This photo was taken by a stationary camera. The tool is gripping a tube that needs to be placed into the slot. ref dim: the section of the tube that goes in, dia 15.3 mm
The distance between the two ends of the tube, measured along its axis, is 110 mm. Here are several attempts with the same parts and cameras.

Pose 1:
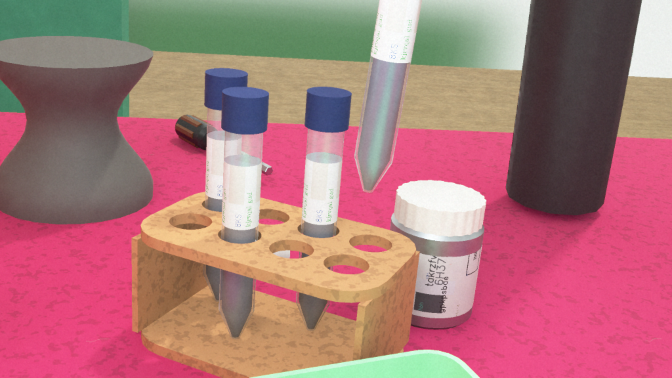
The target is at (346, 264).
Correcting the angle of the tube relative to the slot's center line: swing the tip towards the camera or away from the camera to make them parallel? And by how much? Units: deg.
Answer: 1.0° towards

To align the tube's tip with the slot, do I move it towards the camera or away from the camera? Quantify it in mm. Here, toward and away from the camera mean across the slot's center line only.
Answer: 15 mm towards

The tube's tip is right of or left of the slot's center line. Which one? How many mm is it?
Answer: 6 mm right

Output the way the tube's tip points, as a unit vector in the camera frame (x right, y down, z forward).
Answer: [-0.15, 0.92, 0.36]

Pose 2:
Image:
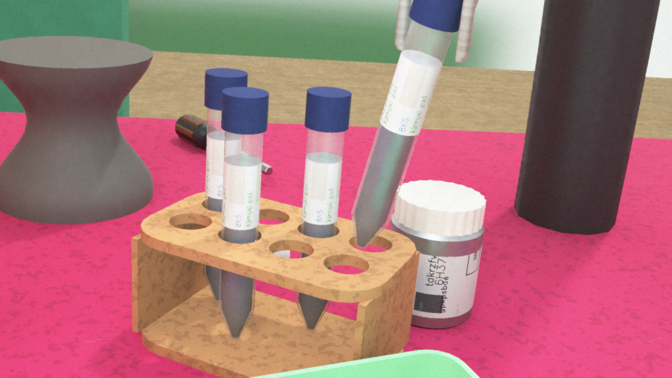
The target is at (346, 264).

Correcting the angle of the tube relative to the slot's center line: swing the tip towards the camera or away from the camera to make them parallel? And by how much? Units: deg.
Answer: 7.3° towards

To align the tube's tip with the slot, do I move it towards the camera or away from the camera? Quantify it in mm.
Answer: 8 mm towards

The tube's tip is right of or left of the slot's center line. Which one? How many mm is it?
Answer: 5 mm right

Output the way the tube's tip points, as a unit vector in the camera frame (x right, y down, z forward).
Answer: [-0.25, 0.85, 0.46]

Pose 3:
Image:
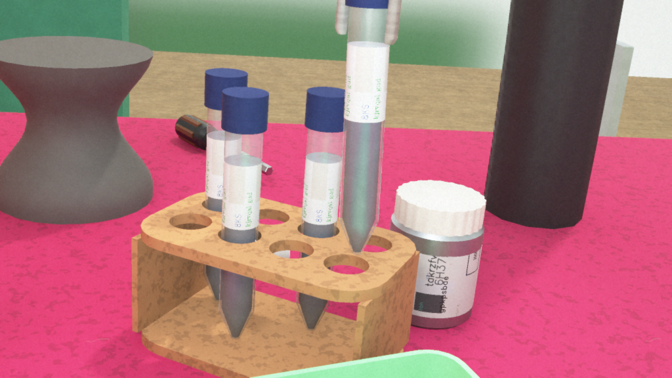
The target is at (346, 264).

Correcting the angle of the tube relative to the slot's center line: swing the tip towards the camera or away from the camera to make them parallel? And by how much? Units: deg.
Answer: 1.4° away

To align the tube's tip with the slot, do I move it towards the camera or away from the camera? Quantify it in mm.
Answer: 1 mm towards

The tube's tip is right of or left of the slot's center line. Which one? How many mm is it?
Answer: 4 mm right

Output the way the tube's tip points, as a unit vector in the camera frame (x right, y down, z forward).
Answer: [-0.04, 0.95, 0.32]

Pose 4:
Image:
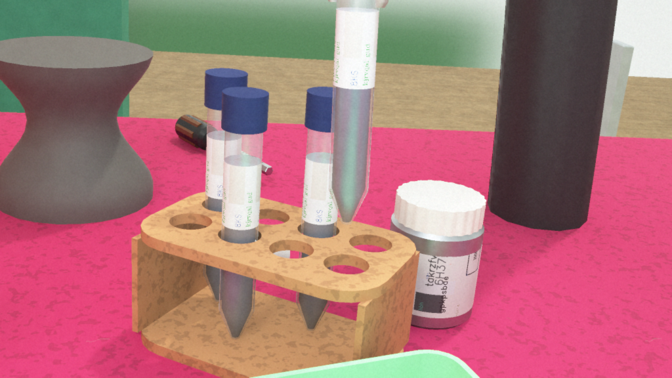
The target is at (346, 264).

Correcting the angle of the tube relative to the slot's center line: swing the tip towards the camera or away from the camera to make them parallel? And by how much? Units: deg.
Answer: 1.4° away

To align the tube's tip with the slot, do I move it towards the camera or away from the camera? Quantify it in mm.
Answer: 2 mm towards

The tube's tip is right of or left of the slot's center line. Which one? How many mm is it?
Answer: 1 mm left

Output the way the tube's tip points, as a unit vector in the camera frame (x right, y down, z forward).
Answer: [-0.04, 0.95, 0.32]

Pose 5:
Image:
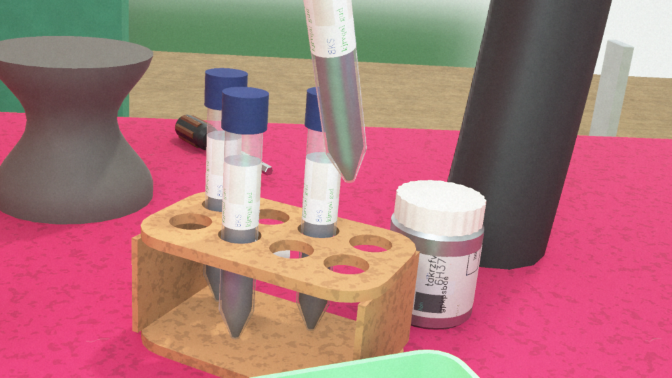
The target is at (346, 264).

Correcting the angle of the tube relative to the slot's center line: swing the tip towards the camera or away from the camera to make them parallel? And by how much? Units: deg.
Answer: 15.9° towards

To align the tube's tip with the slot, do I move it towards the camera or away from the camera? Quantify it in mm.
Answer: 5 mm away

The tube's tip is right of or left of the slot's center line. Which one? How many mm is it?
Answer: 2 mm left

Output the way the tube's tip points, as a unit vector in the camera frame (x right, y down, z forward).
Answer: [0.11, 0.81, 0.57]

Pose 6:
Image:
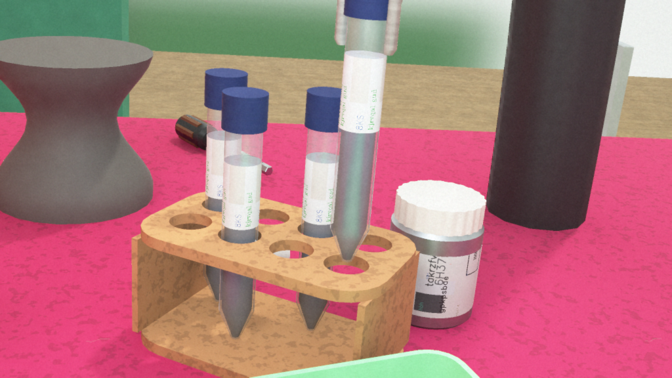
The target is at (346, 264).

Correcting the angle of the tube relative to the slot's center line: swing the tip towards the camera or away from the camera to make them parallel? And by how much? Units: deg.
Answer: 0.0°

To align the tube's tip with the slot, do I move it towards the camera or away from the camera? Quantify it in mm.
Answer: 0 mm

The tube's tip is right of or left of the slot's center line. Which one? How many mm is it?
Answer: 0 mm

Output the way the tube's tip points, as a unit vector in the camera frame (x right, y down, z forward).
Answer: [-0.08, 0.94, 0.34]
